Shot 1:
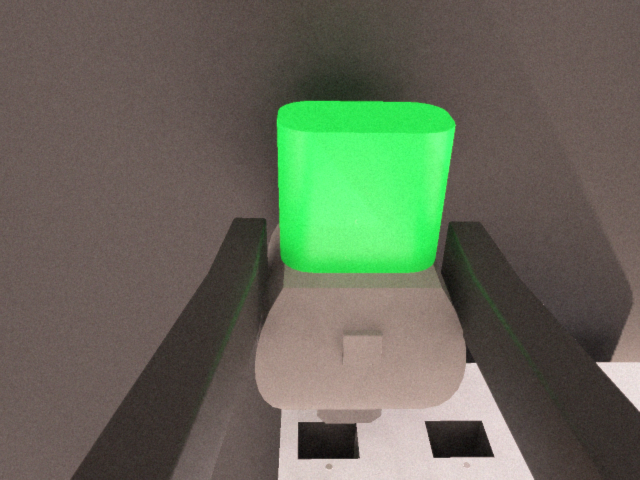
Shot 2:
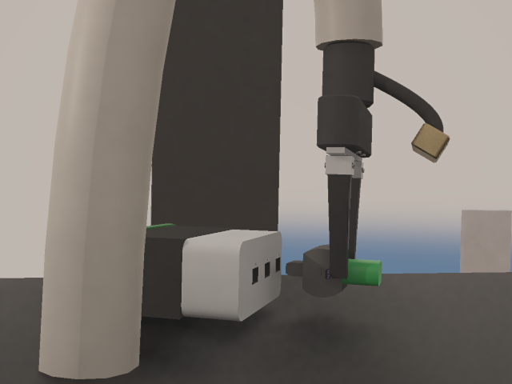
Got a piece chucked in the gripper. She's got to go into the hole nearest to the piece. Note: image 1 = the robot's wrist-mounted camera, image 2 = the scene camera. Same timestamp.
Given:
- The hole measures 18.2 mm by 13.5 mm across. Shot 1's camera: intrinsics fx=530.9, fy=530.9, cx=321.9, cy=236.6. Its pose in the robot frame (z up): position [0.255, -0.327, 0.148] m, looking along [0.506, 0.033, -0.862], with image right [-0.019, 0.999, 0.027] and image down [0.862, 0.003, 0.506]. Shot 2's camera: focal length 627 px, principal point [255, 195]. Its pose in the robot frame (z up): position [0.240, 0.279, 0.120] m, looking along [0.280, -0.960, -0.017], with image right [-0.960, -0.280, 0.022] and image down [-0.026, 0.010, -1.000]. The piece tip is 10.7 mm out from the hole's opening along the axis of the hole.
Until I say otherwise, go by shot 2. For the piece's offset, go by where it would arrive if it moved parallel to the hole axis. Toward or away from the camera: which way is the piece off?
Toward the camera
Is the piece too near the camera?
Yes
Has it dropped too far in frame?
Yes
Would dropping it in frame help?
No
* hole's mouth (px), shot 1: [327, 439]
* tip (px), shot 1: [346, 410]
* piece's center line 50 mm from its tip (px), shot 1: [355, 269]
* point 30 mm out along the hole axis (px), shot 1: [330, 366]
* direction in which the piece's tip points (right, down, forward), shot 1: [-0.02, 0.86, 0.51]
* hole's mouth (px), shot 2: [277, 264]
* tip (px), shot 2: [287, 267]
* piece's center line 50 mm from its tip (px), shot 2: [338, 270]
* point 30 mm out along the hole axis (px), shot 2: [307, 266]
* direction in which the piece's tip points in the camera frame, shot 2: [-0.96, -0.03, 0.28]
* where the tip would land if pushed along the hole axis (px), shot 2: [276, 267]
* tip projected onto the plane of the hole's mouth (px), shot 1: [345, 434]
